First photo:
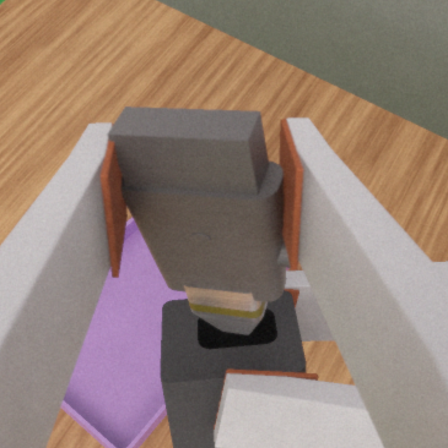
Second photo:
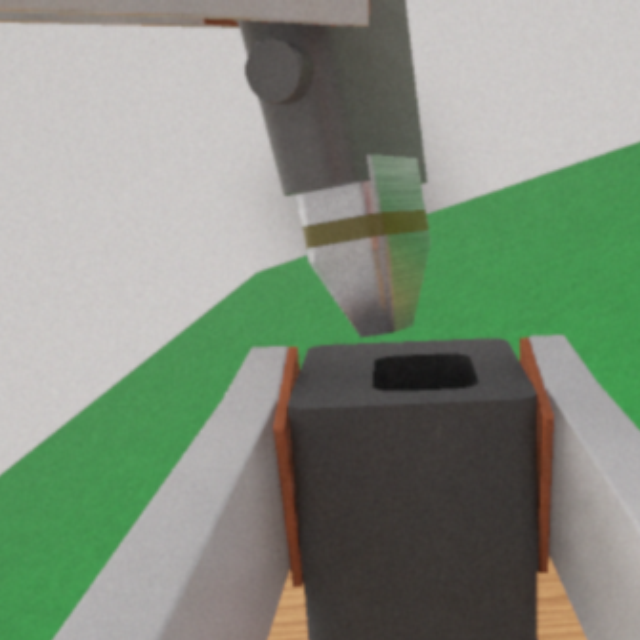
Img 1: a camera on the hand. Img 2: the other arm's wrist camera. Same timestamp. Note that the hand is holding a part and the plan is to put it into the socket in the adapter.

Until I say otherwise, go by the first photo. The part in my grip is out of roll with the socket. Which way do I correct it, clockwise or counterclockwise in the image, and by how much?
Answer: Counterclockwise, by 21°.
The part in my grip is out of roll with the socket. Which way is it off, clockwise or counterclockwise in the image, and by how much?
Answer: Clockwise, by 21°.
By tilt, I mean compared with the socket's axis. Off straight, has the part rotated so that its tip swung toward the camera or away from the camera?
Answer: Away from the camera
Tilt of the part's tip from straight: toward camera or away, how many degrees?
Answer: Away, 8°
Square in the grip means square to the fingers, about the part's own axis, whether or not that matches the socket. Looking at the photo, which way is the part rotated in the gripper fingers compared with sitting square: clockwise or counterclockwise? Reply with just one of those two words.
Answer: clockwise
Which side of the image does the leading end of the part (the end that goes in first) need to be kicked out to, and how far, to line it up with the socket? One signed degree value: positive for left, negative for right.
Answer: 7°
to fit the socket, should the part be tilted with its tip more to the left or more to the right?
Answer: left
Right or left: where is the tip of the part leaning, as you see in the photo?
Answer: right
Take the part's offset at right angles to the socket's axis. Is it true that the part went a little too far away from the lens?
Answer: No
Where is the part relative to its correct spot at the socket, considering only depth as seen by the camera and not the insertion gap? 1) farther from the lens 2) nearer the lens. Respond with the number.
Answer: 2
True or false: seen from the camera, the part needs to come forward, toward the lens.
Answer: False
